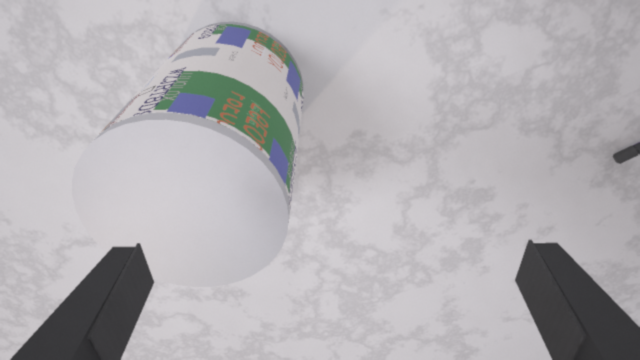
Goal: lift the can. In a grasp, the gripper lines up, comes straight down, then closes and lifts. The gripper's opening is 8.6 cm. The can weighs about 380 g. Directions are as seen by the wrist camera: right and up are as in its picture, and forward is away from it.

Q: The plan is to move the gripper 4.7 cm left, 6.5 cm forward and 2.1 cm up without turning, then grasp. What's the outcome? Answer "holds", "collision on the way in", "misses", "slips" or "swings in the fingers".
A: holds

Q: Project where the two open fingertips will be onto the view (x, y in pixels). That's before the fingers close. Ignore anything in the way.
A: (93, 175) and (315, 172)

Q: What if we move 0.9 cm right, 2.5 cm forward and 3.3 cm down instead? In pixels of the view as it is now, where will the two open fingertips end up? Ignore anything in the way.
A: (212, 359) and (510, 359)

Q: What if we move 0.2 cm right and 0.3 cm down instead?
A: (154, 277) and (527, 274)
